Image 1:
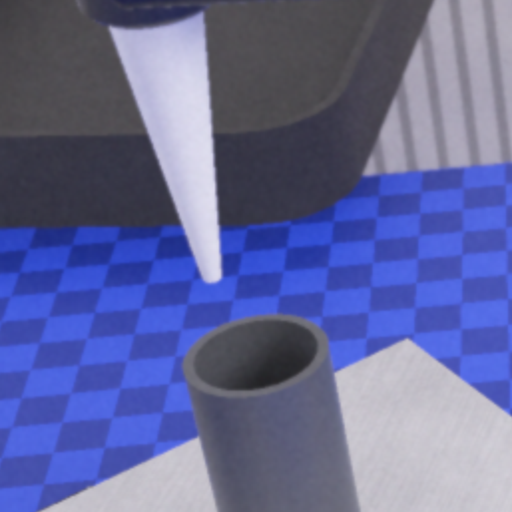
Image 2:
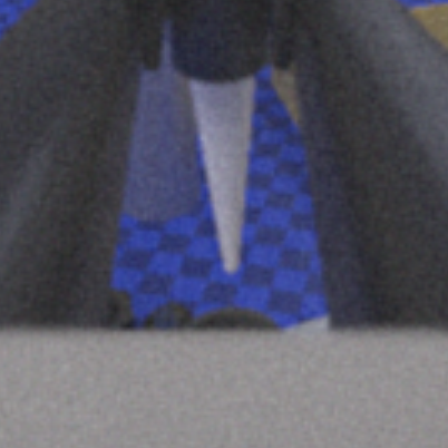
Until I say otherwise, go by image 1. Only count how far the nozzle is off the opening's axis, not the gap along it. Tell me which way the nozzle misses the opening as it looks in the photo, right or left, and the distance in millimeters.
Left, 3.2 millimeters
